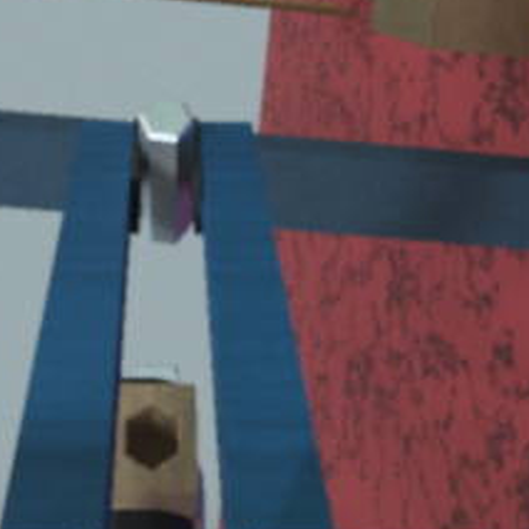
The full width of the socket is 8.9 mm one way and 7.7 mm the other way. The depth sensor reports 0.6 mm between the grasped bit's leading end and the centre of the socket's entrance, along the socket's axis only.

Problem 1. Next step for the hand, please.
Twist the grasped bit 21° clockwise, as seen from its back end. Shift the grasped bit 3.9 mm left and 33.6 mm towards the camera. Then push it straight in.

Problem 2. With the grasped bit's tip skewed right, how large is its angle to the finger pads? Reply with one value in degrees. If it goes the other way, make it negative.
0
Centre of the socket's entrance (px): (152,435)
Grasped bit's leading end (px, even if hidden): (166,225)
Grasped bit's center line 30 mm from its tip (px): (166,123)
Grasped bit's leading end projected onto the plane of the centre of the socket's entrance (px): (166,227)
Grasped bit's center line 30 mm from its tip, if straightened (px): (163,123)
